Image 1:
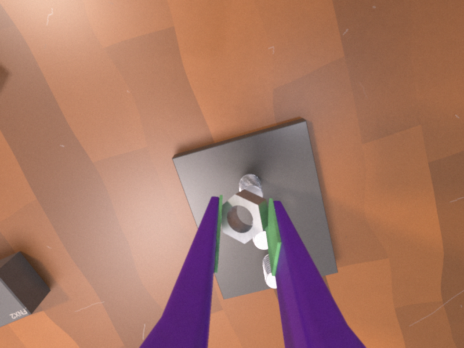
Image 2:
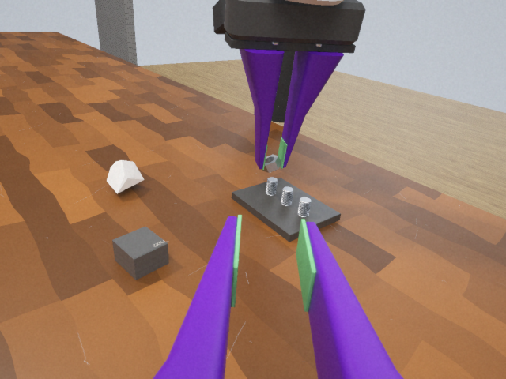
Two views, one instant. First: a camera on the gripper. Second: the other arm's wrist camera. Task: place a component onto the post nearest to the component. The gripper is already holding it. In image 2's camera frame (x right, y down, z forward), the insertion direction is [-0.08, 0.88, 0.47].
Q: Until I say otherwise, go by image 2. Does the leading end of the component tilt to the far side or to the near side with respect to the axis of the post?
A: Far side

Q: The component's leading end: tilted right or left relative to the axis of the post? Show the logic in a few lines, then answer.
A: Leading end at (272,167)
10 mm back along its center line: (268,158)
If it were straight, that would be at (273,157)
The difference has a component of 4.9 px left
At about 1.1 px/mm, that's 4.9 / 1.1 = 4.5 mm
Its back end leans asin(4.5 / 10) = 27° that way, so its leading end points right
So: Right

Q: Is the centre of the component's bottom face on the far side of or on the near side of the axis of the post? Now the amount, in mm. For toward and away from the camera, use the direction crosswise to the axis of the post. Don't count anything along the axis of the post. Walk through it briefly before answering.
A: Image 2: leading end at (272,167), post at (272,179)
Image 1: leading end at (249,212), post at (251,196)
Let g be the gap along the axis, d the offset away from image 2's camera, and s the offset to the right in image 2
s ≈ -1.2 mm
In image 2 it looks 10.9 mm out along the axis: 0.9 g + 0.45 d = 10.9
In image 1 it looks 5.8 mm out along the axis: 0.4 g - 0.74 d + 0.54 s = 5.8
Solving: g = 13.0 mm, d = -1.7 mm
So: Near side, 1.7 mm
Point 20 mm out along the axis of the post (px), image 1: (255,218)
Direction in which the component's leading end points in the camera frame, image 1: [0.44, -0.19, 0.88]
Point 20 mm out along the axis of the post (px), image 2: (274,159)
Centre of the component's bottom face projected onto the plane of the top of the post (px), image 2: (271,180)
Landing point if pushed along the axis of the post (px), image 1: (247,198)

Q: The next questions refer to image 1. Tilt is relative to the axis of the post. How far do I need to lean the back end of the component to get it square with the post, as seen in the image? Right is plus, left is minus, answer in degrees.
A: 25°

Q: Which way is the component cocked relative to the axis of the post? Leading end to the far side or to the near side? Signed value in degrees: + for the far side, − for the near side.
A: 11

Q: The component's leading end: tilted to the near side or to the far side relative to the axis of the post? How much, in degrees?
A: Far side, 11°
